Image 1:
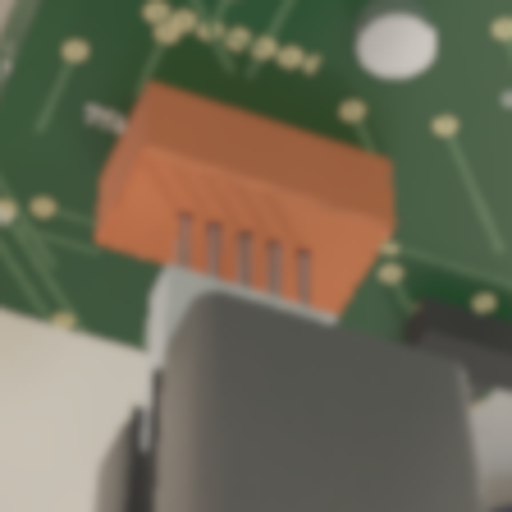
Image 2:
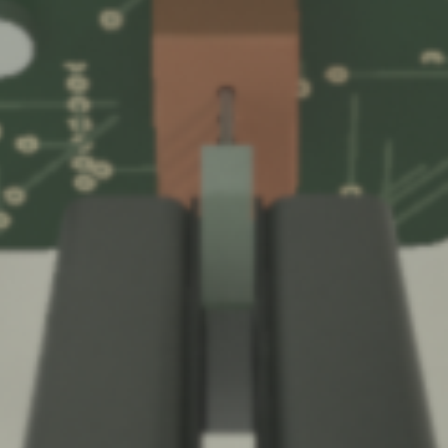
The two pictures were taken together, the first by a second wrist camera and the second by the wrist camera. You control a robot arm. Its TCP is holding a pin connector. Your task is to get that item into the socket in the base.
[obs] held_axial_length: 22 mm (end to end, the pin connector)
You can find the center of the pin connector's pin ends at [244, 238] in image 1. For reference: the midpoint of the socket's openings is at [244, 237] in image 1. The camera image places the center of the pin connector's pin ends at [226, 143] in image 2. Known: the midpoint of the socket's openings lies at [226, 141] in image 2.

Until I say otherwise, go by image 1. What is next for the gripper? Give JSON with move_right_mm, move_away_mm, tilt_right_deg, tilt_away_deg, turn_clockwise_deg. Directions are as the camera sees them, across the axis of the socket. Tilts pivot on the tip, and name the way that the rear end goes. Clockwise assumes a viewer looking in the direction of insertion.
{"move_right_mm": 0.0, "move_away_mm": 0.0, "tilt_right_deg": 0, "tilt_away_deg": 0, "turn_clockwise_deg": 0}
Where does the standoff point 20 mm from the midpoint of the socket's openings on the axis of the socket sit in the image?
[242, 433]
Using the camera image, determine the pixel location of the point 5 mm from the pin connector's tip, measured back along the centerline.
[244, 283]
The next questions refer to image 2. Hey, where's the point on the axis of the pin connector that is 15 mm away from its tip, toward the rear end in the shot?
[228, 290]
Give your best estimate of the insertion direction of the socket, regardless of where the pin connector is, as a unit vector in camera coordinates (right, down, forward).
[0.00, -0.61, 0.79]
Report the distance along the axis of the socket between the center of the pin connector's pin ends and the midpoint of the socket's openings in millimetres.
0.1 mm
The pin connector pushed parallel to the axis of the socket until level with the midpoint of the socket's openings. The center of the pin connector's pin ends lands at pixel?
[226, 141]
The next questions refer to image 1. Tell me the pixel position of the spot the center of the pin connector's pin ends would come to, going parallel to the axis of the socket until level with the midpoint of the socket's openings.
[244, 237]
